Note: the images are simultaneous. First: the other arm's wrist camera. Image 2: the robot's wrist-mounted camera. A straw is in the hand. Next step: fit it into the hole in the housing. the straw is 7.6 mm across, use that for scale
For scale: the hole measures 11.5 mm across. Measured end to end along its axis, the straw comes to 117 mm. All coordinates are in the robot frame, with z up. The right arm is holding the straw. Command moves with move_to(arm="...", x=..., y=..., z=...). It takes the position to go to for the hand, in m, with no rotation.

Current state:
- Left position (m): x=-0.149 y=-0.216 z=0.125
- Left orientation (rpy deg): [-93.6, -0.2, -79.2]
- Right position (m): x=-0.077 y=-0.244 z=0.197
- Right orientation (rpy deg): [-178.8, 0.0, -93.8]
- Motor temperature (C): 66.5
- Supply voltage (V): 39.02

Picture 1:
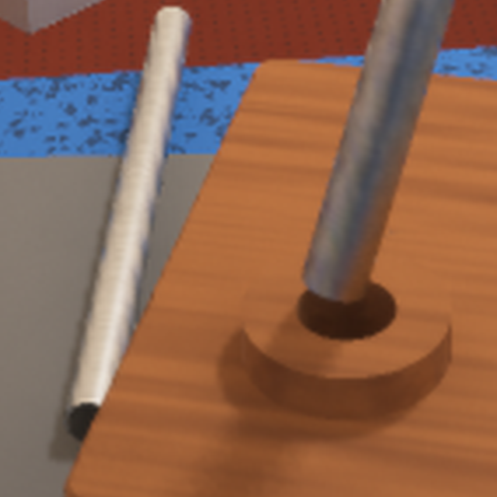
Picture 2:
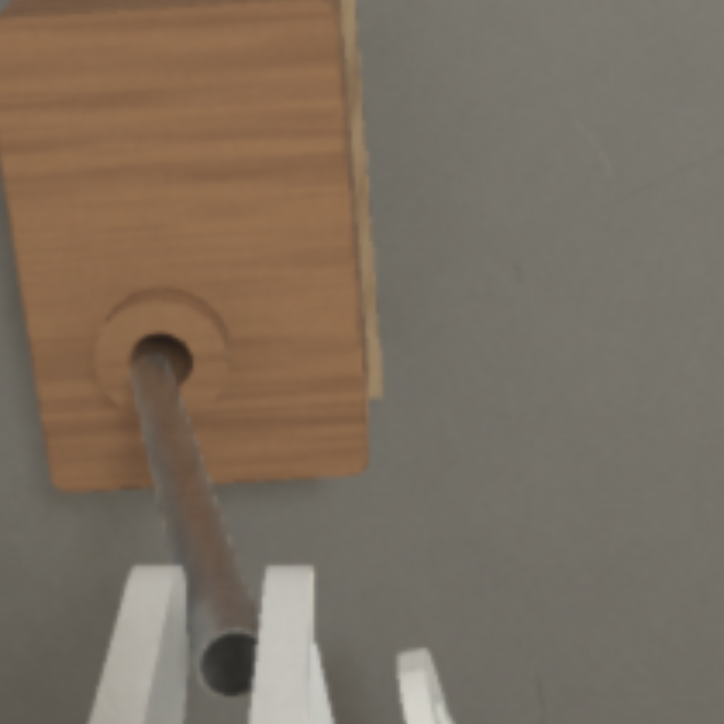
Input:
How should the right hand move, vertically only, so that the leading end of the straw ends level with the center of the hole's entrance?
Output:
move_to(arm="right", x=-0.077, y=-0.244, z=0.193)

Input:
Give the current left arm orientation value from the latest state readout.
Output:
[-93.6, -0.2, -79.2]

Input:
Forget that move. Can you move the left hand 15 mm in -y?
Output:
move_to(arm="left", x=-0.149, y=-0.231, z=0.125)
